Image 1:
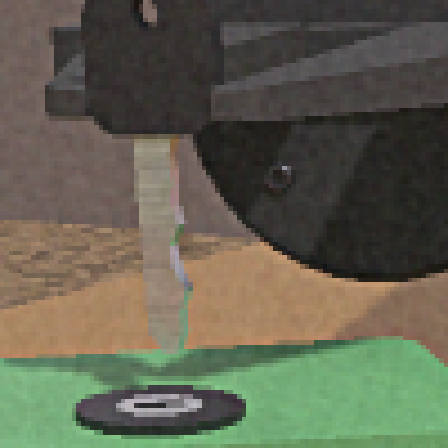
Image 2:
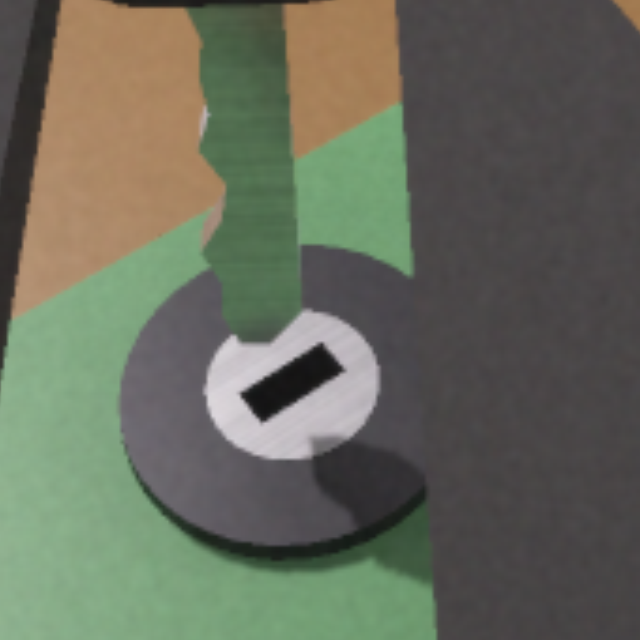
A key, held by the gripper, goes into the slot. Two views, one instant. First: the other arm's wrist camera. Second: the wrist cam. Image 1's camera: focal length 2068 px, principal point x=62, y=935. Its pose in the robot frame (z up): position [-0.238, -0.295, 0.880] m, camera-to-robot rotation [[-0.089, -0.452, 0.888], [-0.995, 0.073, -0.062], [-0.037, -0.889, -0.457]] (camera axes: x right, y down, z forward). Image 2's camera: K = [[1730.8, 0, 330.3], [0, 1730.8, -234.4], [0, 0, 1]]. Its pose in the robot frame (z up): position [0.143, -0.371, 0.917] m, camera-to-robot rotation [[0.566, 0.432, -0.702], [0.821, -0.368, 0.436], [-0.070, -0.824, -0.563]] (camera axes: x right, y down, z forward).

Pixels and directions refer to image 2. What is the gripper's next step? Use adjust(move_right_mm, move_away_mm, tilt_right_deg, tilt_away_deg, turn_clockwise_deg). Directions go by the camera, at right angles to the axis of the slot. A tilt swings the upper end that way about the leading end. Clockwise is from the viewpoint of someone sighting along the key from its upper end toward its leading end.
adjust(2.1, 1.0, -3, -3, -34)
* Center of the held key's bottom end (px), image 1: x=174, y=351
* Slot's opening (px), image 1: x=159, y=404
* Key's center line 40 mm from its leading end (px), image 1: x=152, y=60
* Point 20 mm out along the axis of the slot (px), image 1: x=157, y=266
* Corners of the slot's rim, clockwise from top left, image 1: x=133, y=403, x=182, y=400, x=185, y=405, x=136, y=408
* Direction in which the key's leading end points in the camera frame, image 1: [0.10, 0.87, 0.49]
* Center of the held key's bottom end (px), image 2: x=256, y=330
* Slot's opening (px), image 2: x=292, y=382
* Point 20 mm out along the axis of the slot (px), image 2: x=267, y=196
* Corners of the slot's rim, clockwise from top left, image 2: x=238, y=394, x=321, y=341, x=346, y=370, x=261, y=424
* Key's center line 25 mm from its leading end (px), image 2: x=233, y=54
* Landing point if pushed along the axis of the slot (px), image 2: x=266, y=398
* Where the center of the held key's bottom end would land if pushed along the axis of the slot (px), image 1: x=174, y=403
